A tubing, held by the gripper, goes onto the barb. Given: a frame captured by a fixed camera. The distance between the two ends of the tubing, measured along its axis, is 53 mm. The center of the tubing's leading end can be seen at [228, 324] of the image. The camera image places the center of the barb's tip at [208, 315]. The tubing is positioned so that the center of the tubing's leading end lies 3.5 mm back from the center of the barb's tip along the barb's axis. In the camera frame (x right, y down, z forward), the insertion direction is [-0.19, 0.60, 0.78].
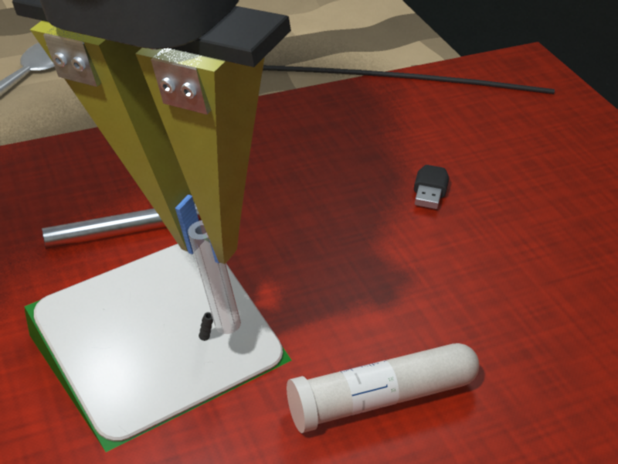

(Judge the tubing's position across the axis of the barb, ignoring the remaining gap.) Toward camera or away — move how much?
4.4 mm away from the camera.
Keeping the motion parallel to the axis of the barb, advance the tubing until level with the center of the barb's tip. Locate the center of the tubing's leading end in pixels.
[227, 329]
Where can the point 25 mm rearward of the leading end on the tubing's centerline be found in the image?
[216, 282]
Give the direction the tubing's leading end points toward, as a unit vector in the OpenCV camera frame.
[0.13, 0.73, 0.67]
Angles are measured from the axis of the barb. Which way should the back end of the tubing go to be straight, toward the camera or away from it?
Toward the camera, by 8°.
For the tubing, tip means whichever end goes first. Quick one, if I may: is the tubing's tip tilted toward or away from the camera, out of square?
Toward
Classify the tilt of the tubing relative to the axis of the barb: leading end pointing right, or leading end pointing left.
right
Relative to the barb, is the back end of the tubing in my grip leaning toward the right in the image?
No
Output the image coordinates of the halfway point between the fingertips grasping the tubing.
[209, 252]
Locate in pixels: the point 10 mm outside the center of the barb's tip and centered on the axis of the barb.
[211, 303]
